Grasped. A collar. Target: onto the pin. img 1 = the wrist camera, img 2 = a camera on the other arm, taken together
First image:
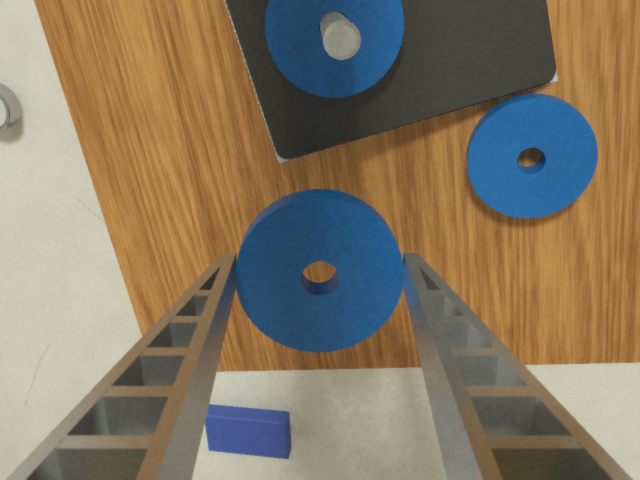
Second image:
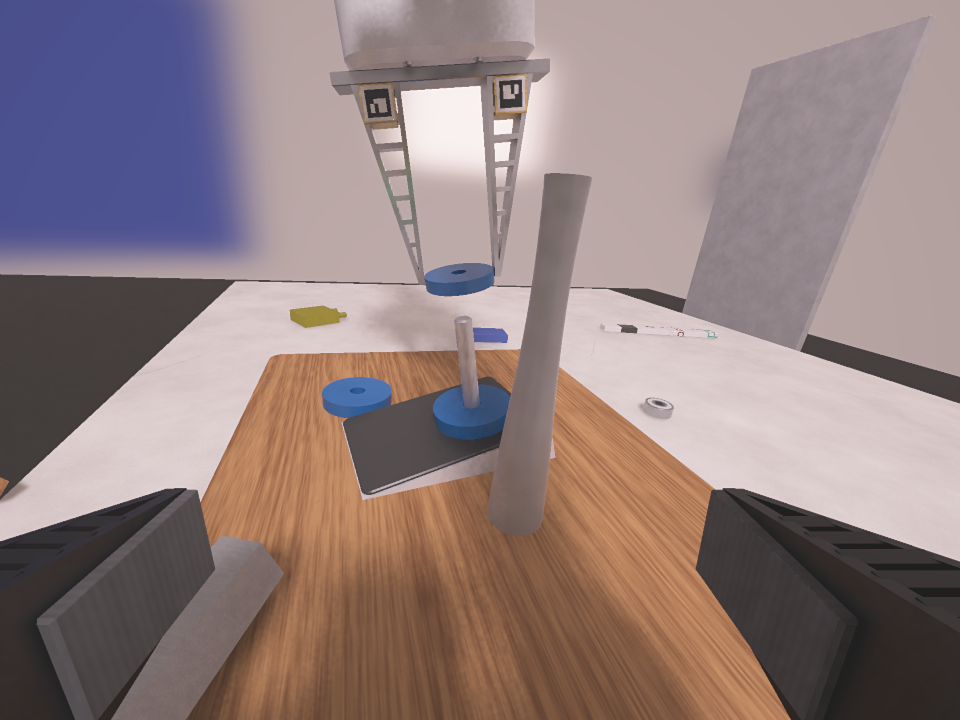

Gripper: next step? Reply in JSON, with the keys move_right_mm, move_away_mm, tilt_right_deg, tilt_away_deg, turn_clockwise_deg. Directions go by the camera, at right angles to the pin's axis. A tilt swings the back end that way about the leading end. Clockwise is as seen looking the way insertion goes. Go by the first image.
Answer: {"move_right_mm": 12.2, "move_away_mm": -57.9, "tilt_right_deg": -1, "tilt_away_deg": 2, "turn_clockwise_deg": 0}
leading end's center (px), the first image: (318, 266)
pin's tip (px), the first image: (342, 40)
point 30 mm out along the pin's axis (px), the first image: (349, 53)
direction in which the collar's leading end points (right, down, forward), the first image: [-0.04, -0.35, 0.94]
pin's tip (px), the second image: (462, 318)
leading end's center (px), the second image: (460, 285)
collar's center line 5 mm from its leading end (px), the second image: (459, 277)
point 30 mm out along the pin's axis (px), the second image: (456, 258)
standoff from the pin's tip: 1.8 mm
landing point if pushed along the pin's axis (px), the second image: (460, 287)
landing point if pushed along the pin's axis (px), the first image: (318, 263)
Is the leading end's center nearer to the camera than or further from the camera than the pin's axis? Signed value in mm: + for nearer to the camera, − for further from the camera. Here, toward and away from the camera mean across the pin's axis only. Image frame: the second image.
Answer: -59.2
